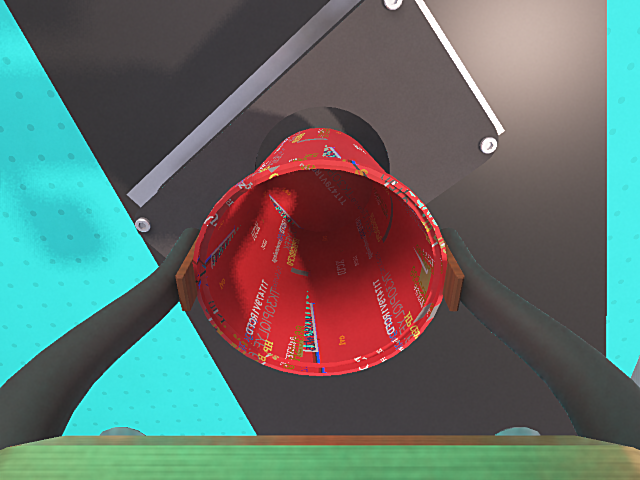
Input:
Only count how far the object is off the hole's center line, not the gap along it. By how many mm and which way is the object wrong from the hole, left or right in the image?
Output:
1 mm left
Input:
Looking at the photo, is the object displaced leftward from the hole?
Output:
Yes
